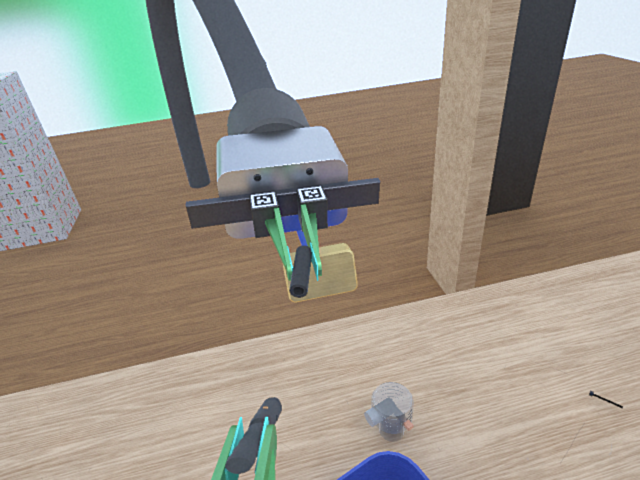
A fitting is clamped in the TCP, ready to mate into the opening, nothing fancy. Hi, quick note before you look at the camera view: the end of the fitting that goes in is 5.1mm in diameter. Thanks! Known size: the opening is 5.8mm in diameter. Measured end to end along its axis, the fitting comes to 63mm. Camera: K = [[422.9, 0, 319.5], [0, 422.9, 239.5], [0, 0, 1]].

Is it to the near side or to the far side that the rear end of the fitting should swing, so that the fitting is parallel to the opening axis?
Far side
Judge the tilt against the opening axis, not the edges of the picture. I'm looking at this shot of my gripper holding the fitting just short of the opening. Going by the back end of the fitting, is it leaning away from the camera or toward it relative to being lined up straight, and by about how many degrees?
Toward the camera, 45°
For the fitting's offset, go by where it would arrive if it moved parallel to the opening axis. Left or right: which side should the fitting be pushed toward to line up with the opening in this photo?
right
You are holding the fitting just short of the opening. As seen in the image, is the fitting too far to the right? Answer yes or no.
No
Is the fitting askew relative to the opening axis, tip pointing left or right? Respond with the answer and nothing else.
Right
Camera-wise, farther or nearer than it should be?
Farther
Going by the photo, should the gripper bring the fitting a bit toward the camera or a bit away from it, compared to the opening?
A bit toward the camera, 5 mm.
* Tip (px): (274, 403)
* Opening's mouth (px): (298, 291)
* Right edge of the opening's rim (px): (304, 292)
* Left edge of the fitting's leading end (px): (268, 402)
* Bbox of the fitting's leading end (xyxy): [268, 397, 280, 410]
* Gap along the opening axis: 59 mm
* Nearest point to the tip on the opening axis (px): (282, 397)
